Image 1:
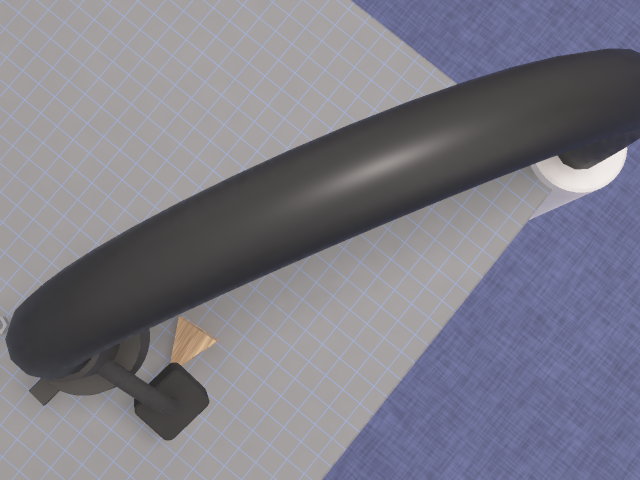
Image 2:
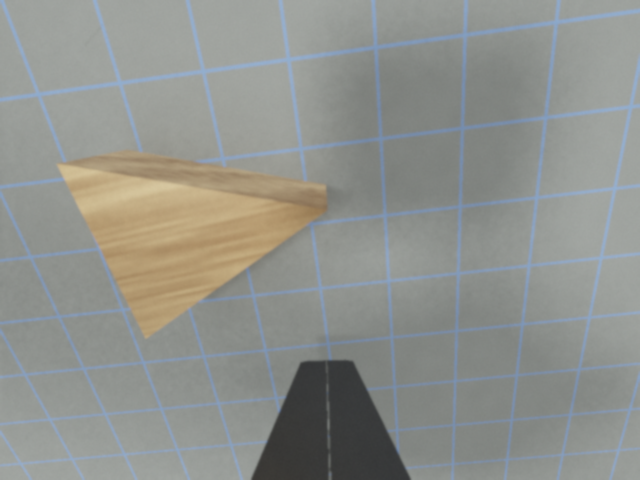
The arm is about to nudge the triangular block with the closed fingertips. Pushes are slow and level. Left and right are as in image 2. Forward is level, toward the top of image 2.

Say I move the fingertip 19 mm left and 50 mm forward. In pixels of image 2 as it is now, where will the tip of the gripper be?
(243, 197)

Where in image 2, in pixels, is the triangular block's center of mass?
(197, 225)

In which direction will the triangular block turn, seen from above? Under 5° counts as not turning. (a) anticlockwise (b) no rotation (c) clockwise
a
